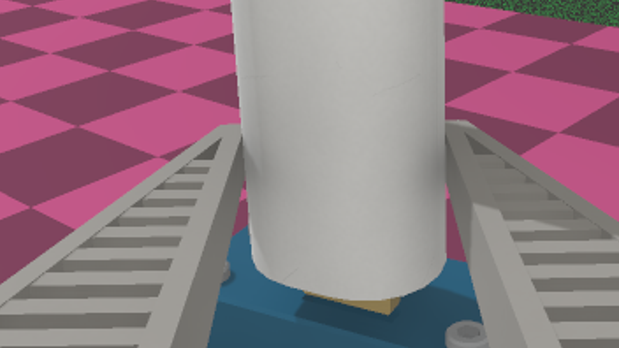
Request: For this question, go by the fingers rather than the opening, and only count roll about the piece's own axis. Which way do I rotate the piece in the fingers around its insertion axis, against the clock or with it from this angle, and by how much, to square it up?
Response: Against the clock, 29°
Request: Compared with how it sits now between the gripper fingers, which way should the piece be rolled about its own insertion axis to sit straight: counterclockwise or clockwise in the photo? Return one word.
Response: counterclockwise
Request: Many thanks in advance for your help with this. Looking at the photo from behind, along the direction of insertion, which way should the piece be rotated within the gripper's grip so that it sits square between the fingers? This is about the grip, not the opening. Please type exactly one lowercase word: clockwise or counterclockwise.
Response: counterclockwise
